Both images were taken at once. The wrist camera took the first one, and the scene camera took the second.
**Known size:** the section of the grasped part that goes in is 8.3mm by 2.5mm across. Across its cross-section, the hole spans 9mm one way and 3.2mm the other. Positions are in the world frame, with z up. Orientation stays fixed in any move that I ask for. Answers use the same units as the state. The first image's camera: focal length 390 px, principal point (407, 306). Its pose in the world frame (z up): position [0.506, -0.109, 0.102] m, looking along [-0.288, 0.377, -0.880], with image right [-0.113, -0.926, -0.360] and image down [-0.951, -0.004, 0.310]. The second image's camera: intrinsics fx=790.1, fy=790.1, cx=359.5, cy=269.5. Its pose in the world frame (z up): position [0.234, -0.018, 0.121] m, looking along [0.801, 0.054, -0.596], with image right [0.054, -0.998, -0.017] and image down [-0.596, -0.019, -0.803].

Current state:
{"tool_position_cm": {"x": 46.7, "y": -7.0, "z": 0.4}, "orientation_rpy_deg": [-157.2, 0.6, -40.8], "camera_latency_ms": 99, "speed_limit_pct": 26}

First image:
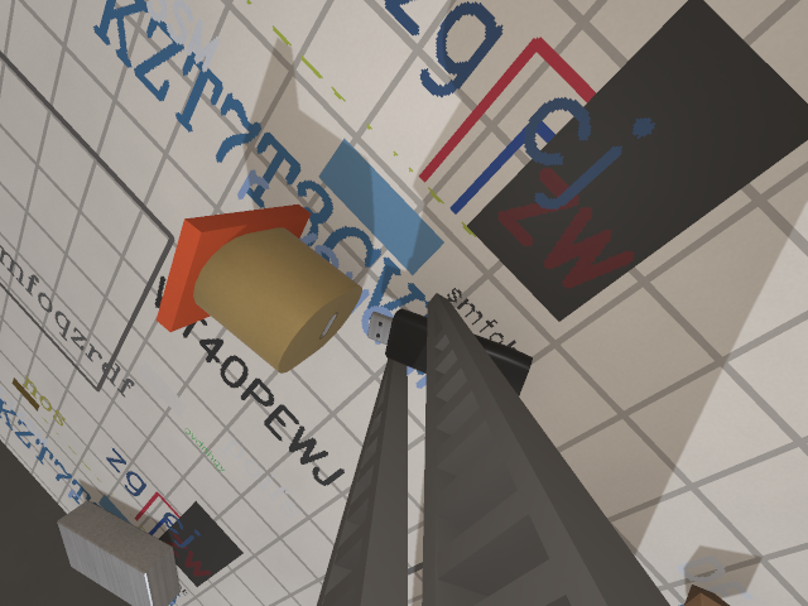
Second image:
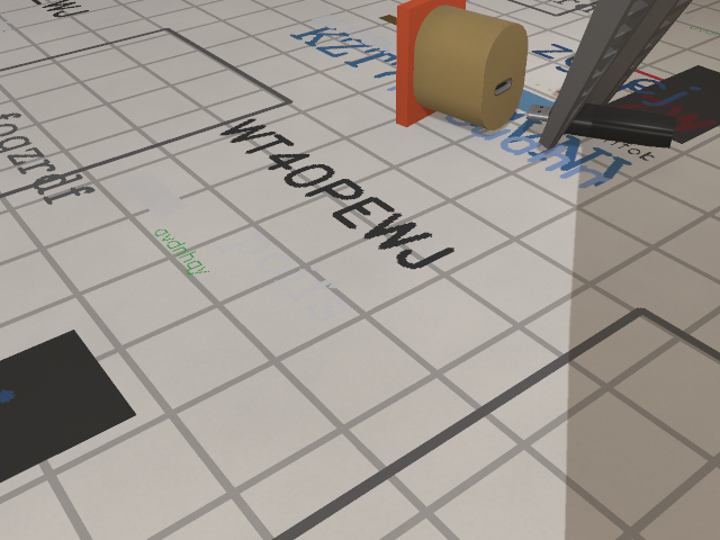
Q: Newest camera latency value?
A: 99 ms
